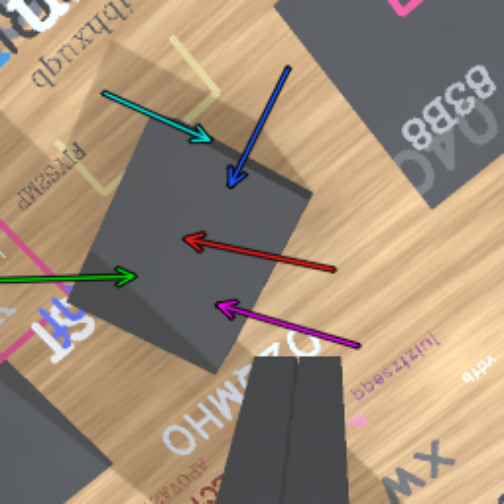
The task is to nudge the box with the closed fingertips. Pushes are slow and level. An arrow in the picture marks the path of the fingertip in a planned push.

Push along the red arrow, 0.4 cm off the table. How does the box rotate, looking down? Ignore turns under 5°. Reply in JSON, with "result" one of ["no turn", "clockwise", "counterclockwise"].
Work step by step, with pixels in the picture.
The push goes from (333, 269) to (186, 239).
In the picture, it goes mostly left.
The center of mass is at (196, 244). Projected to the push's height, it's at (204, 239).
The push's line passes through the center of mass.
Pushing left, through the center of mass, slides it with almost no turn.
Answer: {"result": "no turn"}
